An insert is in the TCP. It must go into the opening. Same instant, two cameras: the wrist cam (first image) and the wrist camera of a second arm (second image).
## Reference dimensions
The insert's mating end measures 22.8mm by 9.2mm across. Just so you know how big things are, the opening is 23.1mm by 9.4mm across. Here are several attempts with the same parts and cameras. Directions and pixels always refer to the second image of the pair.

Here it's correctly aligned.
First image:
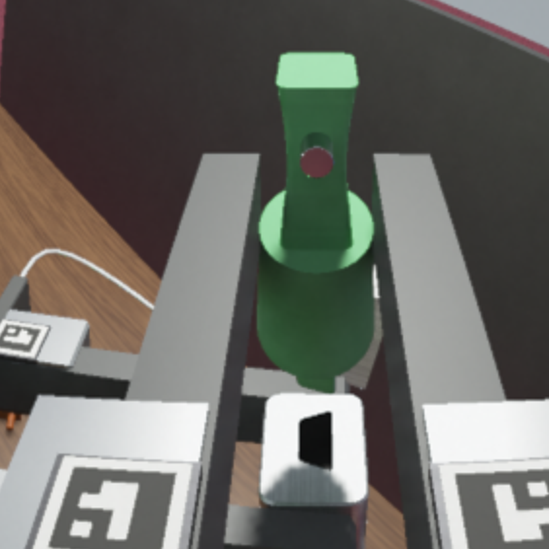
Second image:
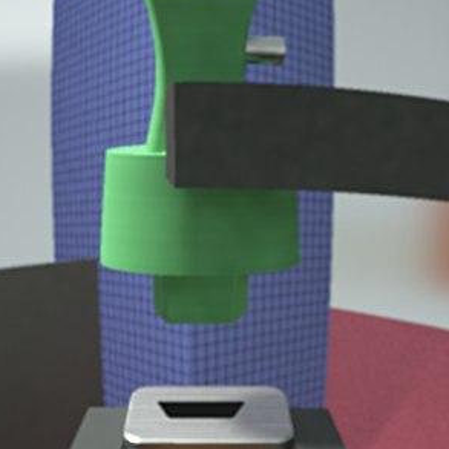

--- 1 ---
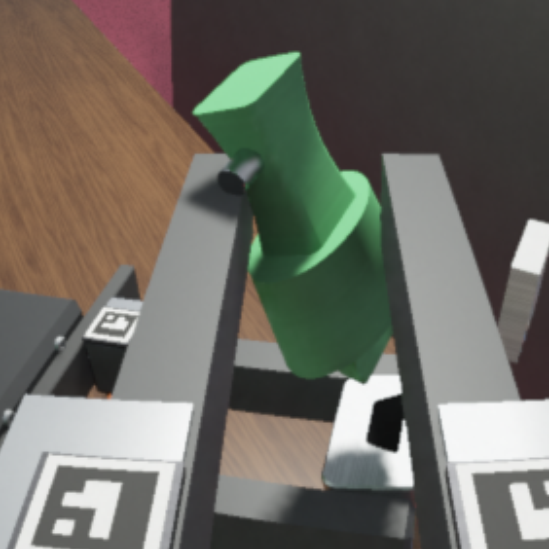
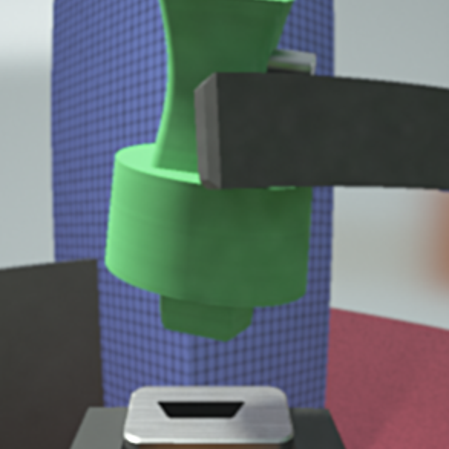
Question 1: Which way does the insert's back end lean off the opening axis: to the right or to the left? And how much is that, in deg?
4° right
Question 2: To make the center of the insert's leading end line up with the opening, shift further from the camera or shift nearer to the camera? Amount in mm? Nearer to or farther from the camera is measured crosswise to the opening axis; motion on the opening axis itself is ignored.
2.3 mm further
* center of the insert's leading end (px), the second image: [200, 325]

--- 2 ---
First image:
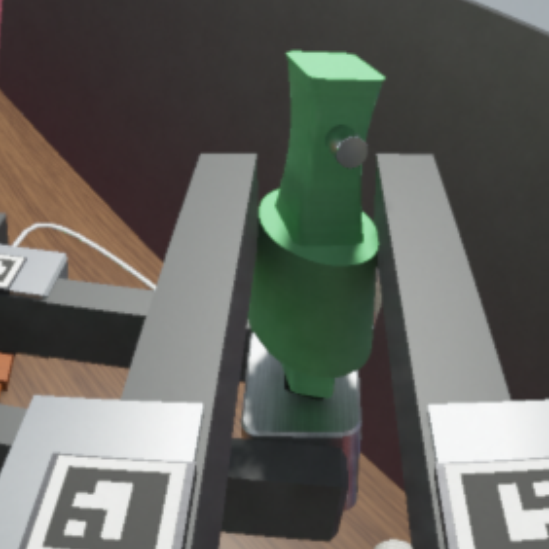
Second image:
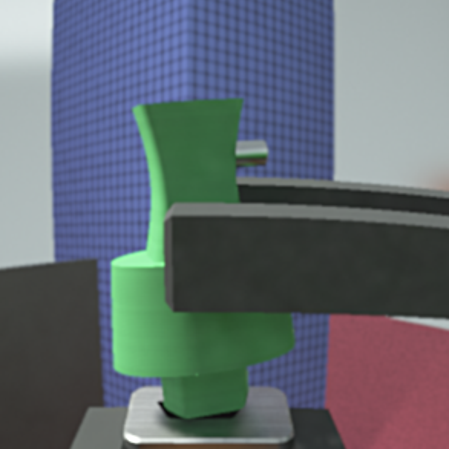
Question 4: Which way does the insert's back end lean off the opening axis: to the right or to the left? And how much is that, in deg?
4° left
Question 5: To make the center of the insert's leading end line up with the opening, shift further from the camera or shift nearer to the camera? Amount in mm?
0.4 mm further
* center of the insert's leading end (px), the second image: [210, 406]

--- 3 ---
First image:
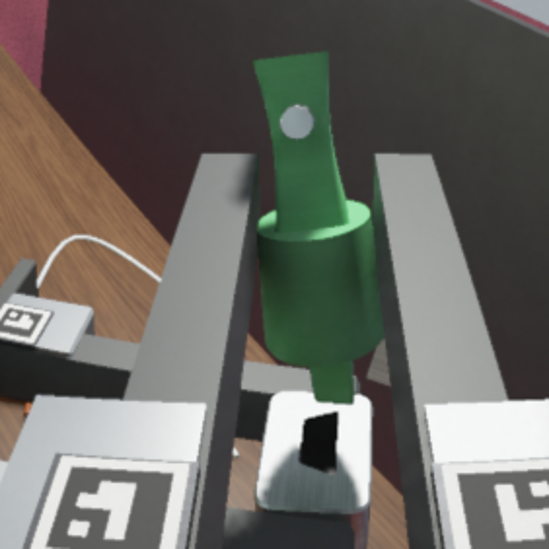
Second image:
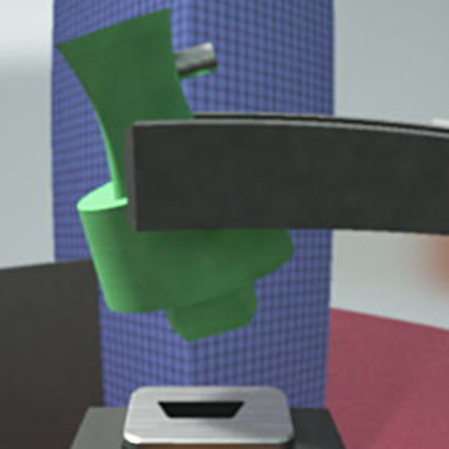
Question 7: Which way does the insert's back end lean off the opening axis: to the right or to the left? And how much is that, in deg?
16° left
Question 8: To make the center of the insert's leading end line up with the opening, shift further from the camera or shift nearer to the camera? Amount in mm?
3.6 mm nearer
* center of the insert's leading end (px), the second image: [216, 325]

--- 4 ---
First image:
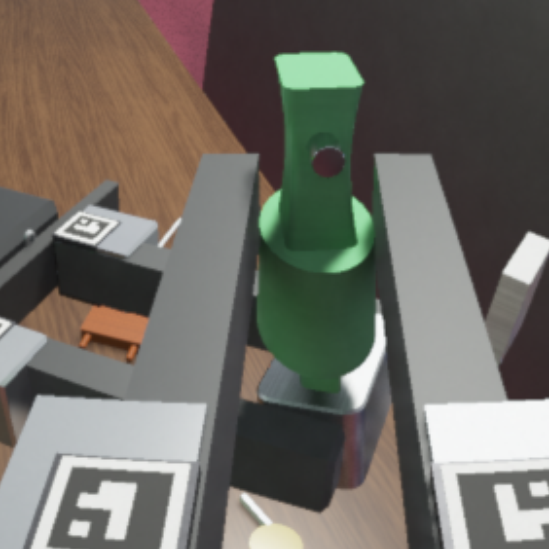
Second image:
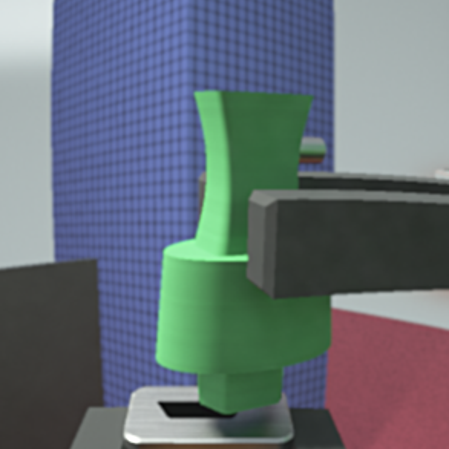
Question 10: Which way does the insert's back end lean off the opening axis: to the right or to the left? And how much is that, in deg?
0°
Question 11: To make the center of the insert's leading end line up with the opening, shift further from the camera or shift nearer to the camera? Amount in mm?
0.8 mm further
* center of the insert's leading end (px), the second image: [245, 401]

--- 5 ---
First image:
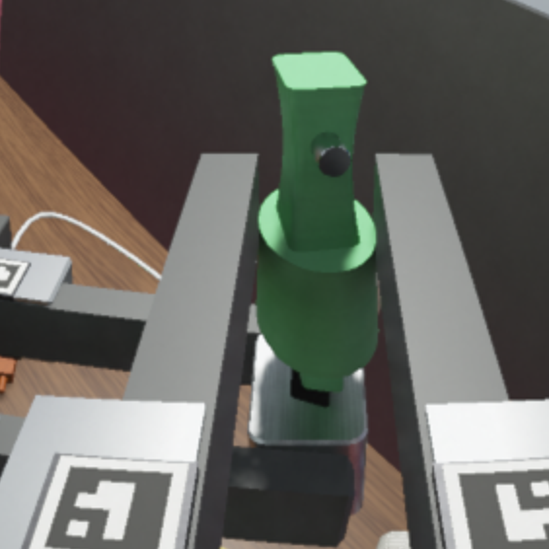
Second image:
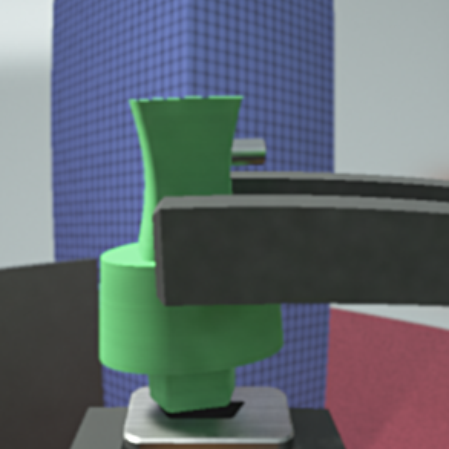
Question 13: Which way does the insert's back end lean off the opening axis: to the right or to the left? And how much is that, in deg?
2° left
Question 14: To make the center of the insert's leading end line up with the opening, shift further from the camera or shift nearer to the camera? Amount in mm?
1.4 mm nearer
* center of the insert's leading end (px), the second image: [195, 400]
